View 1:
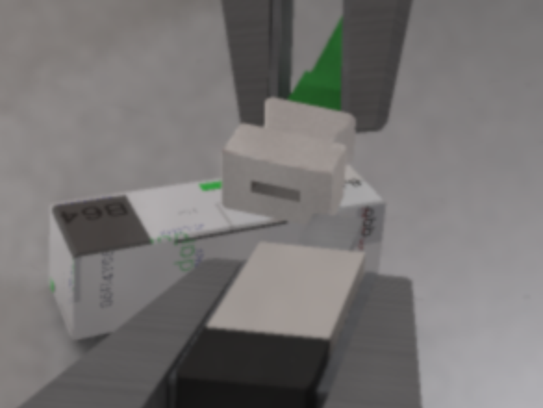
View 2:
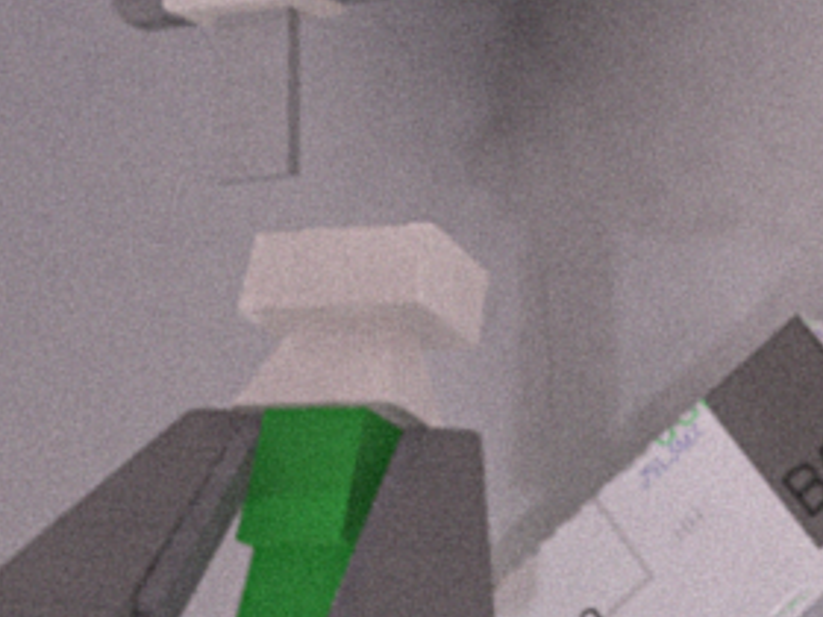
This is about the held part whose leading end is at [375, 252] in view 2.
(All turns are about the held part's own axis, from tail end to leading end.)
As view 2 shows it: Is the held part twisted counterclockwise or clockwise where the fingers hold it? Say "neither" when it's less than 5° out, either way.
Counterclockwise
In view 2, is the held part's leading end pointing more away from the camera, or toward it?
Away
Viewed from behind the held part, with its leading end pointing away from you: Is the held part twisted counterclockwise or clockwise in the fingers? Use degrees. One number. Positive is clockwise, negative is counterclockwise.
-20.6
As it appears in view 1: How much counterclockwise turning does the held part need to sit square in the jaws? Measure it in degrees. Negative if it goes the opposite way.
20.6
